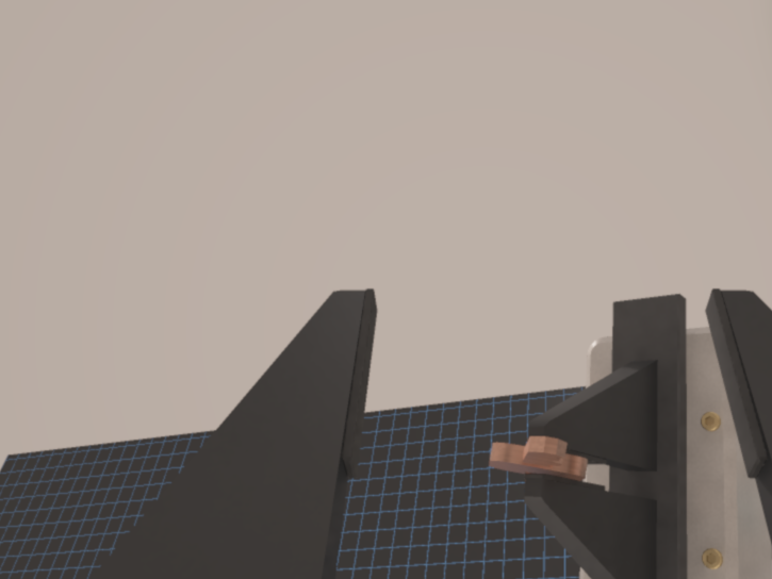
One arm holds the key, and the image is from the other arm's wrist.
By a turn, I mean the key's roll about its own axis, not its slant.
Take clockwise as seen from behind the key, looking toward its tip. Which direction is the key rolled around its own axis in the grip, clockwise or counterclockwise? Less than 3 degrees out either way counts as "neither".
Counterclockwise
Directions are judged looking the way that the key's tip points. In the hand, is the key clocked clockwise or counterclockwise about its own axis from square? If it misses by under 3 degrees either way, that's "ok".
Counterclockwise
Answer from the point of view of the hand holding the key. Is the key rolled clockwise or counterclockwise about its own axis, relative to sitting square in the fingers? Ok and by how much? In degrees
Counterclockwise, 6.4 degrees
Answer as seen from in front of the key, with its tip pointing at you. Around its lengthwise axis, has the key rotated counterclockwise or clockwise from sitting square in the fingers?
Clockwise
